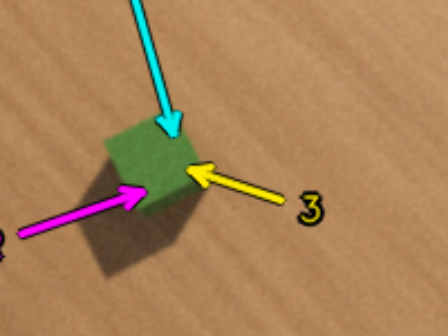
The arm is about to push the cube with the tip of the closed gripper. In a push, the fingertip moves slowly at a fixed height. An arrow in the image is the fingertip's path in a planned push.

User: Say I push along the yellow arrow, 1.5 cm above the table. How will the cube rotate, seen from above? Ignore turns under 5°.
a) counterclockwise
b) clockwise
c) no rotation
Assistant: c
